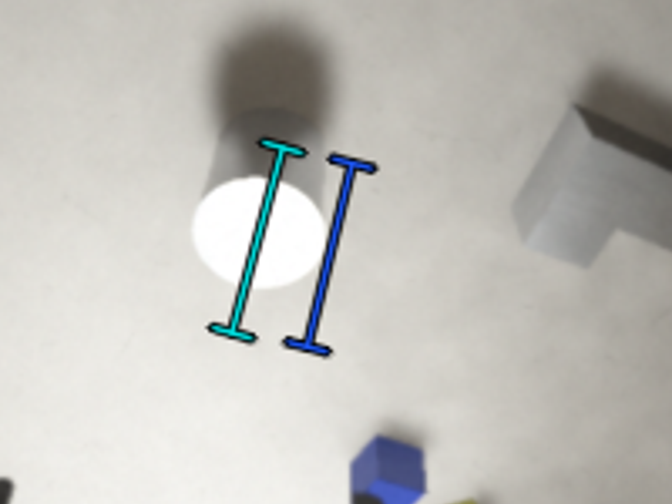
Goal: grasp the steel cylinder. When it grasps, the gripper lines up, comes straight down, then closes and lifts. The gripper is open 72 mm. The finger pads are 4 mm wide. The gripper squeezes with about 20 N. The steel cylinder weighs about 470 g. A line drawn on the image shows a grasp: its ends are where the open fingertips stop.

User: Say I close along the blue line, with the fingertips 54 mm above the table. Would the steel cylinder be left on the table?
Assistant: Yes.
